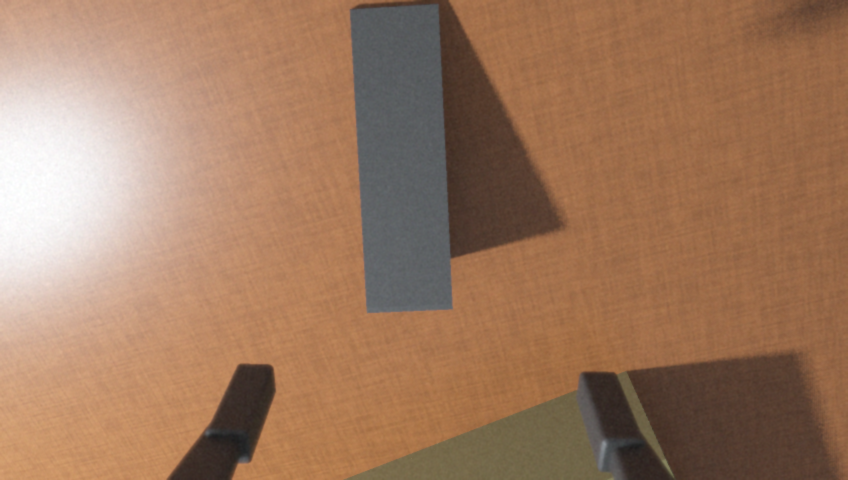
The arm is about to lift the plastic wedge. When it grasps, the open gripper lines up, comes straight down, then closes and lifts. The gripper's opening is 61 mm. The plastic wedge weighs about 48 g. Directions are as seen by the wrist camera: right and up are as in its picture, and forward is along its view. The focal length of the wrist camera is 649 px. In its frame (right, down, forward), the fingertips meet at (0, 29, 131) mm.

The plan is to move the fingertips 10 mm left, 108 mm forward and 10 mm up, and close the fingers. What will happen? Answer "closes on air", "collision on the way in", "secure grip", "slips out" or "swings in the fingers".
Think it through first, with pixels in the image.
Open fingertips: (315, 289) and (481, 292)
Their height above the table: 12 mm
Way in: clear.
Between the pads: nothing. They close 3 mm to the side of it.
Answer: closes on air

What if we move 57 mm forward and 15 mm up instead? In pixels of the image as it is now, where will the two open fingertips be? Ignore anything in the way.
(321, 285) and (532, 289)

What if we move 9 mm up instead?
(275, 332) and (577, 338)

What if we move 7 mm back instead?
(267, 385) and (585, 393)

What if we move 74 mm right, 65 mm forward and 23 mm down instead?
(569, 410) and (772, 414)
